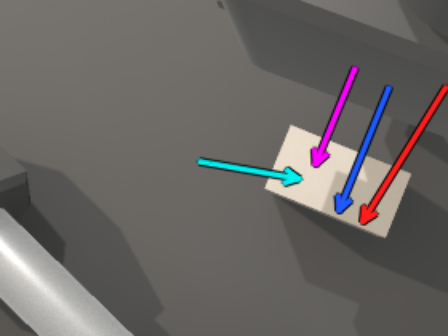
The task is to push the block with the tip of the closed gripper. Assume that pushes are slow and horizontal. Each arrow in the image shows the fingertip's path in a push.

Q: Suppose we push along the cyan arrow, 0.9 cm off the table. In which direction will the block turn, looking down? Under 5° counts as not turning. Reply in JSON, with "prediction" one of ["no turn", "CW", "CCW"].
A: {"prediction": "no turn"}
